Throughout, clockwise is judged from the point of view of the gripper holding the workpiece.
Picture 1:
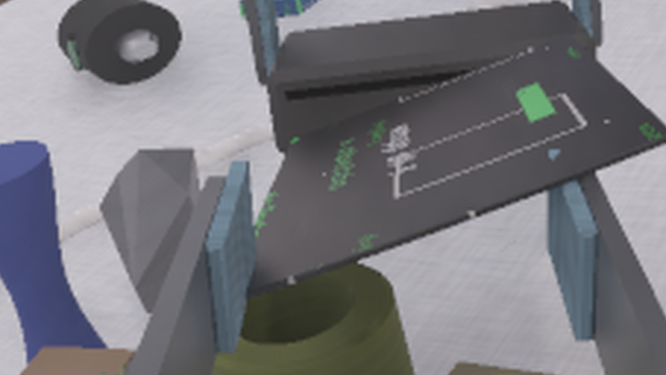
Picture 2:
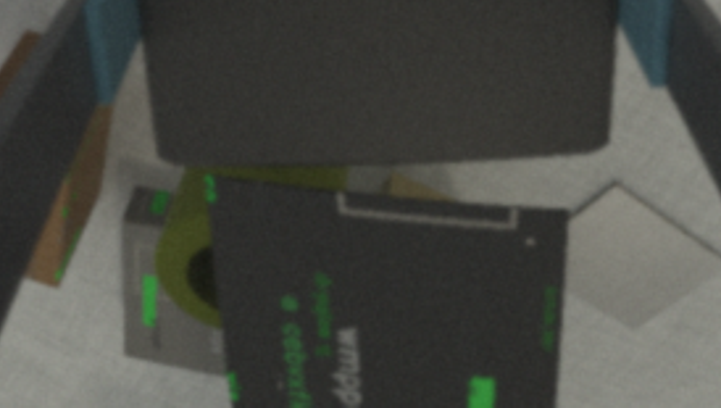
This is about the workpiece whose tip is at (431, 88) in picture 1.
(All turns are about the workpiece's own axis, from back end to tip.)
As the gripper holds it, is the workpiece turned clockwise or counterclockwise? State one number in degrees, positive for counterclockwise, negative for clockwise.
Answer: +19
